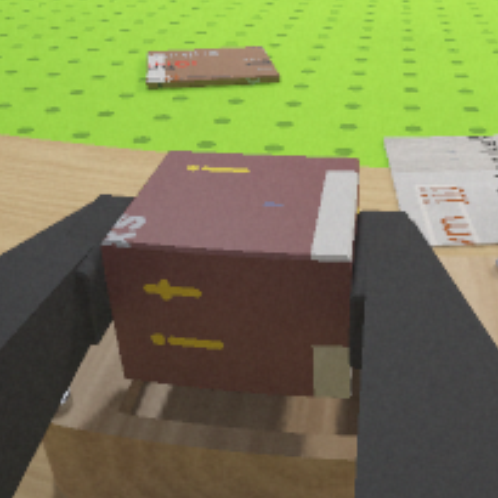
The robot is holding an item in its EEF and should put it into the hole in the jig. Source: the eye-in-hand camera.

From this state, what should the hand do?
It's lined up and straight, so guide it straight in.
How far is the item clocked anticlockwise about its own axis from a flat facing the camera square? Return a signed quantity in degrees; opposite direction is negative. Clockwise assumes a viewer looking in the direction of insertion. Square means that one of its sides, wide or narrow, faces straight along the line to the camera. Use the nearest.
-12
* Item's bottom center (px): x=252, y=328
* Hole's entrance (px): x=254, y=353
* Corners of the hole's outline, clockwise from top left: x=176, y=287, x=367, y=299, x=361, y=436, x=117, y=412
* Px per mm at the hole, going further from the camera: 3.4
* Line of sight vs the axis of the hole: 51 degrees
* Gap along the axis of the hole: 6 mm
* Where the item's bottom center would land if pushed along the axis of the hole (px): x=254, y=354
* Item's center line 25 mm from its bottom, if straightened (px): x=245, y=203
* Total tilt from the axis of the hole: 0 degrees
